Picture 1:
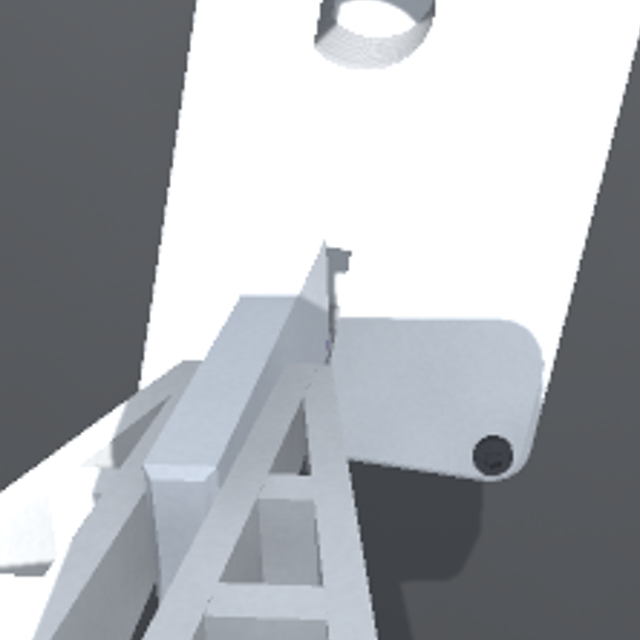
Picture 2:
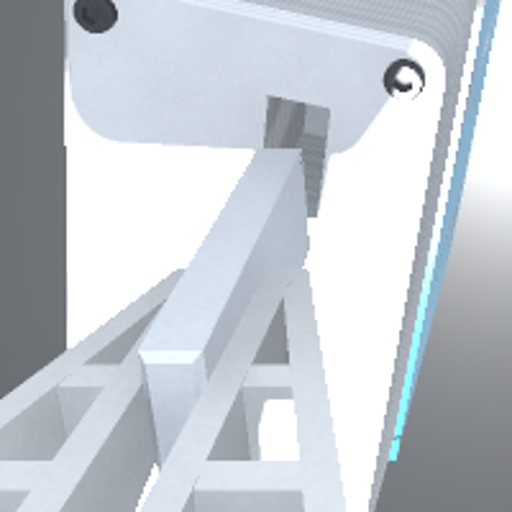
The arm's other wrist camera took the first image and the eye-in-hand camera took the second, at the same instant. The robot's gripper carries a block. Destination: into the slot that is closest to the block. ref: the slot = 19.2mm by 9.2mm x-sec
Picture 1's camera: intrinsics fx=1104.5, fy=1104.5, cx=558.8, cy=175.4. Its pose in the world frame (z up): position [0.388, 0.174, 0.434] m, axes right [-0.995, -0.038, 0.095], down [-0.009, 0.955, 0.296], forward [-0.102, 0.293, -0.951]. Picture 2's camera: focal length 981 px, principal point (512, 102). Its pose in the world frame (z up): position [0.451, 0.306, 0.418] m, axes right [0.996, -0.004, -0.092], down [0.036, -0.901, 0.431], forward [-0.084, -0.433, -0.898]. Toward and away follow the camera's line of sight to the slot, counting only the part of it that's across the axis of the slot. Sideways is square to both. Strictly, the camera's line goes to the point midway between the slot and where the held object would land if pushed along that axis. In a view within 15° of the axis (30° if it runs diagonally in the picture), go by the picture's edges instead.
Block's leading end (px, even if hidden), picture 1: (304, 289)
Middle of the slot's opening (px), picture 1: (305, 309)
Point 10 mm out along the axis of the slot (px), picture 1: (295, 342)
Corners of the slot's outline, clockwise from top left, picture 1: (282, 237), (352, 250), (326, 378), (259, 367)
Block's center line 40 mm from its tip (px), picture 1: (216, 480)
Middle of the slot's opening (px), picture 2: (293, 158)
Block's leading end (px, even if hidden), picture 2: (285, 197)
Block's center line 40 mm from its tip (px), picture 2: (206, 364)
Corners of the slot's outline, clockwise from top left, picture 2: (268, 95), (330, 108), (316, 219), (257, 206)
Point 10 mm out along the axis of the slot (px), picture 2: (272, 193)
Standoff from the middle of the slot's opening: 3.6 mm
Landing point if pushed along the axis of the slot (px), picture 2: (292, 184)
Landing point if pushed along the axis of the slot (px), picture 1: (308, 279)

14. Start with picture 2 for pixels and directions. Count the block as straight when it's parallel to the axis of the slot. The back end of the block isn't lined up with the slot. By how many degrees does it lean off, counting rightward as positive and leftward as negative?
+2°

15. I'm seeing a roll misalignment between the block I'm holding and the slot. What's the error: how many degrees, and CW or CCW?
11° CCW

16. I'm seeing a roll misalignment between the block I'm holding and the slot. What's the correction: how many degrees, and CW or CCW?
11° CW

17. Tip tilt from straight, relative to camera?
6° away from the camera.

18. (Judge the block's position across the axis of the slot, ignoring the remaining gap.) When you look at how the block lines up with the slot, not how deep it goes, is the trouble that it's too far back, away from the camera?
Yes
